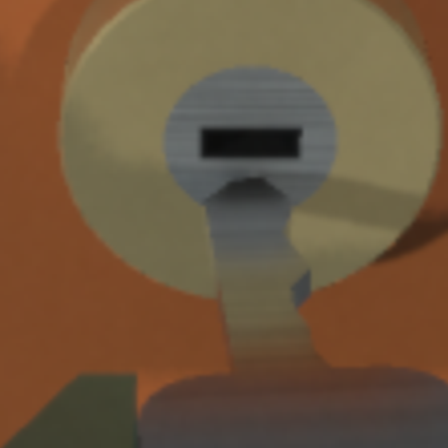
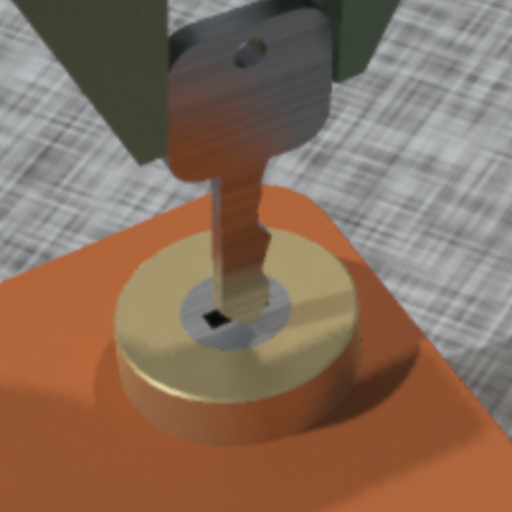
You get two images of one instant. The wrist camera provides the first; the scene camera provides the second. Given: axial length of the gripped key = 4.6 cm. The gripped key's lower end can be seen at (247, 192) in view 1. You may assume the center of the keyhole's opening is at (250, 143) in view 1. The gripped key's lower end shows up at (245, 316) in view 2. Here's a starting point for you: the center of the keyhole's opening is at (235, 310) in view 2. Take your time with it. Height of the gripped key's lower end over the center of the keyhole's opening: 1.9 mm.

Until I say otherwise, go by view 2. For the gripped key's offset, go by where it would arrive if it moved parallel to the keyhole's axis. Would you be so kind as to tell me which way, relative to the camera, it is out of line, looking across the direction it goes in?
Toward the camera
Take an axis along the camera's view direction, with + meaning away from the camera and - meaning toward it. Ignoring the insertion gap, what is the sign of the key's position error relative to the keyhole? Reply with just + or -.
-
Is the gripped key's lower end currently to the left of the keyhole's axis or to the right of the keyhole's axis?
right
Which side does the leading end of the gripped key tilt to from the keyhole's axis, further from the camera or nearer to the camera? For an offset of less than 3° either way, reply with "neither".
neither
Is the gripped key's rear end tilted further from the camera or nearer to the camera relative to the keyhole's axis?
further
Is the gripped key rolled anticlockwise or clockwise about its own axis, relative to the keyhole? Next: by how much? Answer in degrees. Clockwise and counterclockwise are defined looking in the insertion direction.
0°
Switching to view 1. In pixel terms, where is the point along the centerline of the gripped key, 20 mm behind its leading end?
(282, 343)
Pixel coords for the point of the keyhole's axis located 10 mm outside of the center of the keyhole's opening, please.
(254, 211)
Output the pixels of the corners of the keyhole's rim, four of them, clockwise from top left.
(199, 126), (301, 126), (300, 159), (199, 159)
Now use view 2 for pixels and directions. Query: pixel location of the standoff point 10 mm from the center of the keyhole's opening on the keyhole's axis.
(228, 251)
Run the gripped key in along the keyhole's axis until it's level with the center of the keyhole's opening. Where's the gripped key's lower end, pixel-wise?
(246, 327)
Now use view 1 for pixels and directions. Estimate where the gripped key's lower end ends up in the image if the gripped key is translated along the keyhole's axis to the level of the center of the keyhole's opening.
(247, 179)
